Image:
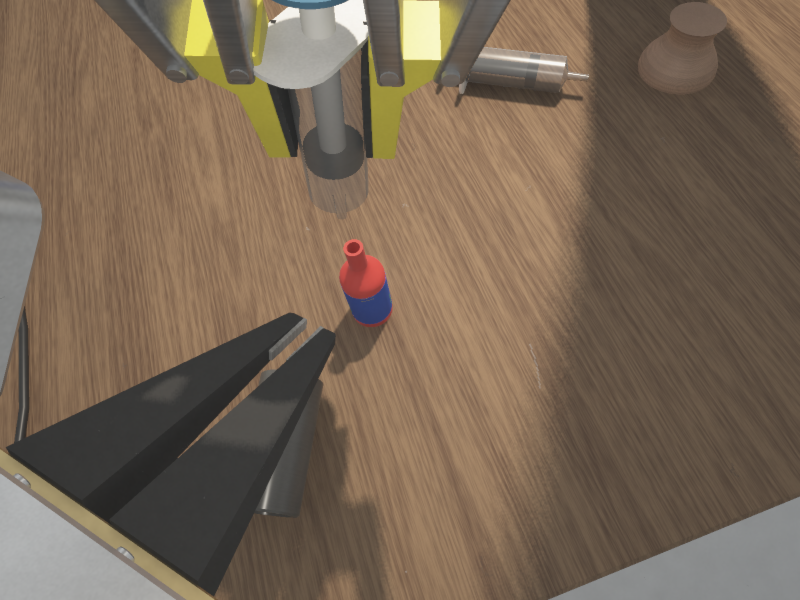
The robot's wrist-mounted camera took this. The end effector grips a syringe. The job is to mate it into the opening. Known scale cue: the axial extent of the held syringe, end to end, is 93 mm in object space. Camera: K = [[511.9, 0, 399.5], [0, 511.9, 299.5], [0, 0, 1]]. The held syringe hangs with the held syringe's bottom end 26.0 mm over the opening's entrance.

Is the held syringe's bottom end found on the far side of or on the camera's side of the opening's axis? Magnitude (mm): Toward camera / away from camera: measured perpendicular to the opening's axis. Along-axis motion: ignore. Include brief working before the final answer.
Tip at (341, 215), opening at (353, 247)
Gap along the axis ≈ 26.0 mm
Pushed straight in, it lands at (353, 251)
Its miss has a component of 3.7 px towards the camera
Scale that way ≈ 1.89 px/mm
Offset = 3.7 / 1.89 = 2.0 mm
Answer: camera's side, 2.0 mm
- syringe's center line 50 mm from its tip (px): (329, 115)
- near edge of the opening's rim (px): (354, 253)
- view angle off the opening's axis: 35°
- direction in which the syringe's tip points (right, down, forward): [-0.02, 0.47, 0.88]
